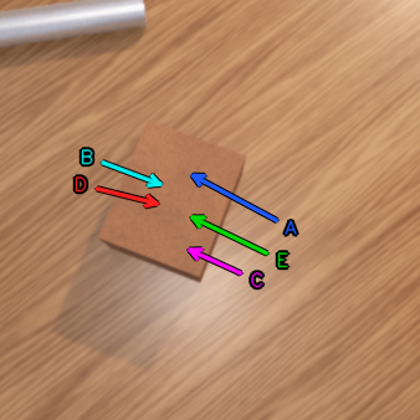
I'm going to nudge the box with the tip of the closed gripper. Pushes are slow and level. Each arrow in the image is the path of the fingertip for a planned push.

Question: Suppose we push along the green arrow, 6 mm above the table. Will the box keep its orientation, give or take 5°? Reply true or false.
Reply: true

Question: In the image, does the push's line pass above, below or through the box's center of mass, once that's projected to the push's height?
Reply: Through it

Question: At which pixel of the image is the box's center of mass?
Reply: [175, 204]

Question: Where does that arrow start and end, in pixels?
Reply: From [266, 253] to [192, 217]
